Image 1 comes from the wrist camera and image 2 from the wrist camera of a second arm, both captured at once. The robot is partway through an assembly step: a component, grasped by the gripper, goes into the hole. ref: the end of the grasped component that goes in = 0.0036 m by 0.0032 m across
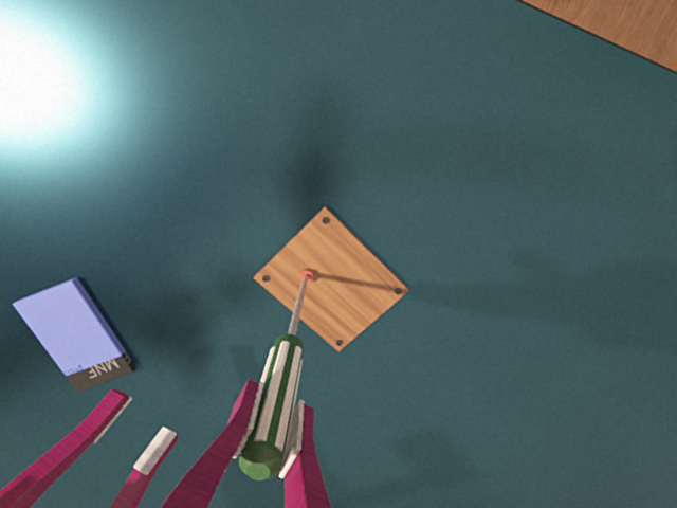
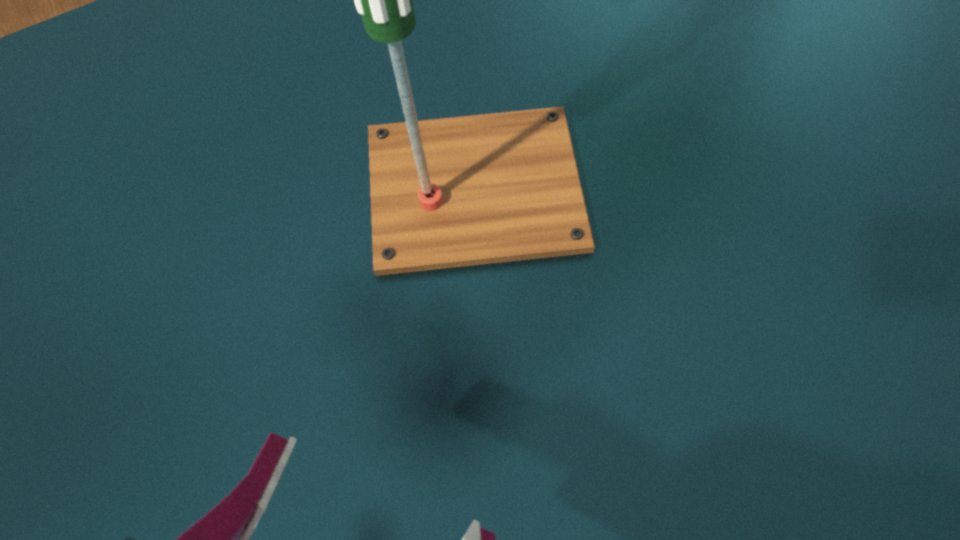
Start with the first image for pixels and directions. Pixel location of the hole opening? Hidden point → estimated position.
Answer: (306, 277)

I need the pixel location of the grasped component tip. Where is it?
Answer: (305, 277)

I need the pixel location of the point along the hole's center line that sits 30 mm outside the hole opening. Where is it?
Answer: (304, 297)

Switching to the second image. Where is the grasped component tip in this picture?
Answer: (426, 190)

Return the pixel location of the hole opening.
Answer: (429, 192)

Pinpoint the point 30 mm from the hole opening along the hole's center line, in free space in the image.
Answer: (421, 139)

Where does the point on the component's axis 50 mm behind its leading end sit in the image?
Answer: (406, 98)

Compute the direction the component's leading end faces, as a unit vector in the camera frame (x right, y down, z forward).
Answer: [0.04, 0.42, 0.91]

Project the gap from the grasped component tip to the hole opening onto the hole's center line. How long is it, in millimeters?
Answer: 1.5 mm

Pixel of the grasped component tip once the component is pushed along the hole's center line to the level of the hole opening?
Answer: (427, 192)

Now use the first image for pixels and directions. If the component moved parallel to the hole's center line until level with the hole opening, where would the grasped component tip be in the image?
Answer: (305, 276)

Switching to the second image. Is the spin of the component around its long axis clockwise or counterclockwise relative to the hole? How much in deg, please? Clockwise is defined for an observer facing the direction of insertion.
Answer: Hard to tell from this view: probably between 4° counterclockwise and 32° counterclockwise. I'd look again from closer, or from another side.

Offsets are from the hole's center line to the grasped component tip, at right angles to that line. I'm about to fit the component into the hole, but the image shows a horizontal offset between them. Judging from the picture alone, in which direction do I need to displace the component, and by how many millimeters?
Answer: Right, 0.9 mm.

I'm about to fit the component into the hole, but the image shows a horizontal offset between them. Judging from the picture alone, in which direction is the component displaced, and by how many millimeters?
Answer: Left, 0.9 mm.

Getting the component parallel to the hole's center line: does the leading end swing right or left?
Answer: Left

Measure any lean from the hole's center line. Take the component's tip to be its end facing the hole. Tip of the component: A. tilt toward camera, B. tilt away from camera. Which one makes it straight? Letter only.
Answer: A

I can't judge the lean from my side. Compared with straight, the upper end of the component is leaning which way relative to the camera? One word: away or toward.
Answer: toward

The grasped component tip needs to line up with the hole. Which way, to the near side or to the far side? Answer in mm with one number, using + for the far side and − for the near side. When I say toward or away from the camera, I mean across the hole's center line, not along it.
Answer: -0.3

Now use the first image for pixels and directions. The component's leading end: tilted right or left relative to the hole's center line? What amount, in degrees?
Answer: Right, 3°
